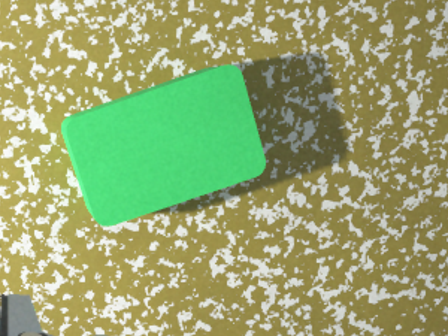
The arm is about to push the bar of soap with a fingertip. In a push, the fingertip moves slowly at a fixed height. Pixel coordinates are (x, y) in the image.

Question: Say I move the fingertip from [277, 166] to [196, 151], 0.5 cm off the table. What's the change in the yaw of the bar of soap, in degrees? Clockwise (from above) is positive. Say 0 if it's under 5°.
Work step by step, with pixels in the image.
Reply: In the image, it goes mostly left.
The center of mass is at [159, 145]. Projected to the push's height, it's at [155, 143].
The push's line passes through the center of mass.
Pushing left, through the center of mass, slides it with almost no turn.
Answer: 0
